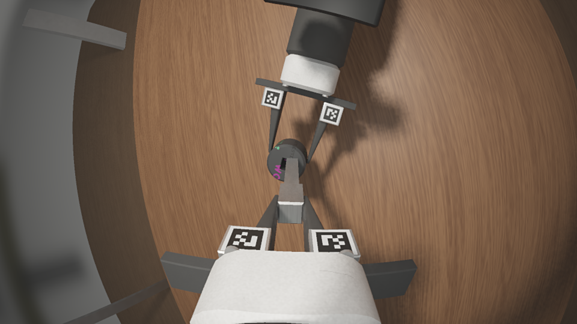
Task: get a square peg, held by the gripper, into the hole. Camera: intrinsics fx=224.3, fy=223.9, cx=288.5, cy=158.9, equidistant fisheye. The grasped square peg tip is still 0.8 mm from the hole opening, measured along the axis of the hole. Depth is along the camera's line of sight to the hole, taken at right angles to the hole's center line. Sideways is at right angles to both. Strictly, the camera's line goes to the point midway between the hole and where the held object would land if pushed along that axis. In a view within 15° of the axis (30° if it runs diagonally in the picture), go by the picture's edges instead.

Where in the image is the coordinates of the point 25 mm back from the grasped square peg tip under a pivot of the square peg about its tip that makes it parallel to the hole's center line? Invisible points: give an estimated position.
[288, 172]
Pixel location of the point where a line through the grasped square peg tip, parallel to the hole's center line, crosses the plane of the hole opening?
[292, 163]
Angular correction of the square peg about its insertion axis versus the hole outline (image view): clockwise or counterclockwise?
clockwise
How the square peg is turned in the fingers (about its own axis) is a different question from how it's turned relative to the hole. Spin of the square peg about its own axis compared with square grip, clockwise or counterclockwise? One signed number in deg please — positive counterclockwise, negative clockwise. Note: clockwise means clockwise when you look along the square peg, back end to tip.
0
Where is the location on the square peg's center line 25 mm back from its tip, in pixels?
[291, 173]
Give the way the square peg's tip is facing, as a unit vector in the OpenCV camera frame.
[0.02, -0.30, 0.95]
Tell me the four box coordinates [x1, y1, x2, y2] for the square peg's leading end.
[286, 158, 297, 168]
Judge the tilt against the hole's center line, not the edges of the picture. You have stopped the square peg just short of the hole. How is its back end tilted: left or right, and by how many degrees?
Right, 6°
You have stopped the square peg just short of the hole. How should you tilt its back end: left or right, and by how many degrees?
Left, 6°
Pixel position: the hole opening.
[287, 165]
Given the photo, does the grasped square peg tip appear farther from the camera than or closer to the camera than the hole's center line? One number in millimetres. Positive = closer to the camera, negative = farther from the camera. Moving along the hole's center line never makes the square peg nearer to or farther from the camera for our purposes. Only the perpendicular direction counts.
+3.7
